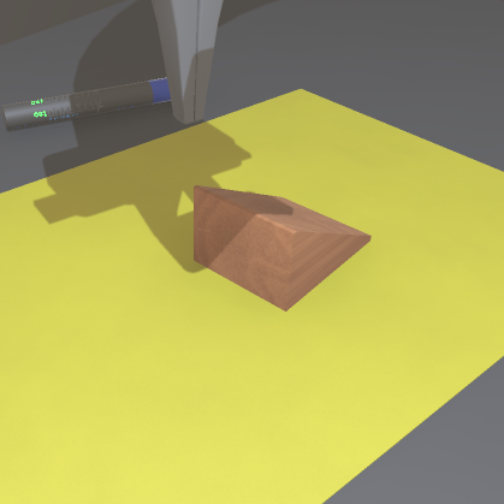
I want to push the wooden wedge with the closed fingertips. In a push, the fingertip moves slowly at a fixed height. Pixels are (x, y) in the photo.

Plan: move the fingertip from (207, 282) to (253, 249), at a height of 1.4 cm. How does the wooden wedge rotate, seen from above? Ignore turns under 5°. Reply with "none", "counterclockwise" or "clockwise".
none
